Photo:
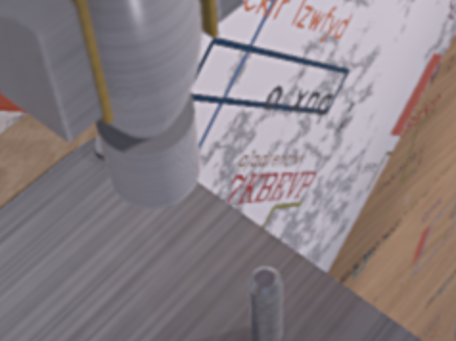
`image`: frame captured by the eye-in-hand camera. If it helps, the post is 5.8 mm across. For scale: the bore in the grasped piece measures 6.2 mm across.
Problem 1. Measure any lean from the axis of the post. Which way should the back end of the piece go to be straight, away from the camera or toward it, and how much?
Away from the camera, 8 degrees.

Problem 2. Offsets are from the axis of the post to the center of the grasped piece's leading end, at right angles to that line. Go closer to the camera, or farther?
Closer.

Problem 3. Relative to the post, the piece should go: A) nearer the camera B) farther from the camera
A

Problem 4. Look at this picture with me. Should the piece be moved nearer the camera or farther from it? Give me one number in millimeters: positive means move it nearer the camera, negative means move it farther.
+6.6 mm

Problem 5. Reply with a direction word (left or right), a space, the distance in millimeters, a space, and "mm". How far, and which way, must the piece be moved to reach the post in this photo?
right 15.0 mm

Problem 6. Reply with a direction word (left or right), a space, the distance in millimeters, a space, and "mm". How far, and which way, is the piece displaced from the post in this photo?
left 15.0 mm

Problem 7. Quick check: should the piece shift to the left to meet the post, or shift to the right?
It should shift to the right.
